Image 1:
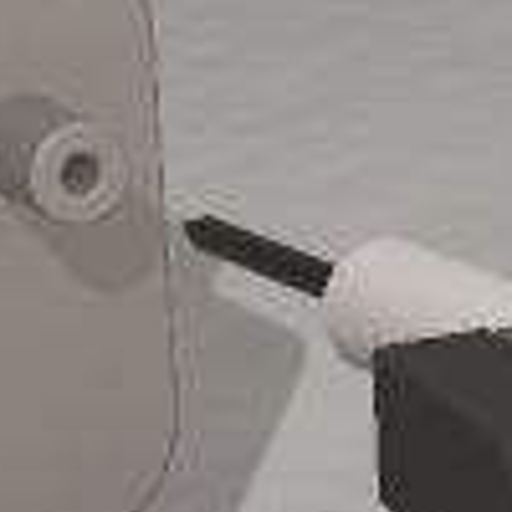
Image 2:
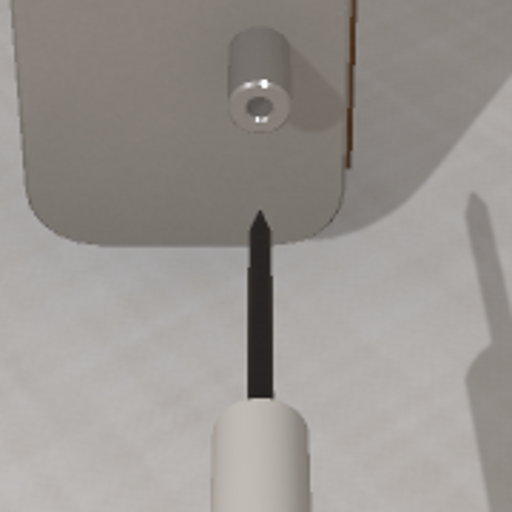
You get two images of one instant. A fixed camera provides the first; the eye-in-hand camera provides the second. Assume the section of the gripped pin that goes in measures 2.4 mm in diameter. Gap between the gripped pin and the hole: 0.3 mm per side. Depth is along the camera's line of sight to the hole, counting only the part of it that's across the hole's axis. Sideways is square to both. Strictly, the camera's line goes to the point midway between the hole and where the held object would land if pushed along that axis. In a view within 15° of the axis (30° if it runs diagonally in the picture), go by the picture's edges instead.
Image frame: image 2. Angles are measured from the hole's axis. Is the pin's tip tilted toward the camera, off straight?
No.
